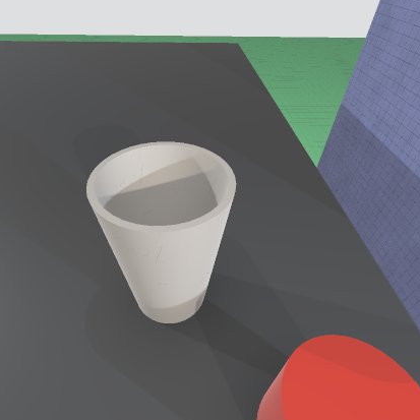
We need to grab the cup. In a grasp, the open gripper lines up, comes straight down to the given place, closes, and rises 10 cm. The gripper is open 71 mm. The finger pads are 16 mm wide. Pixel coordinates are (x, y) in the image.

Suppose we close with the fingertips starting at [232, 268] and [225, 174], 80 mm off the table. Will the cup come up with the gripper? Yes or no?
No
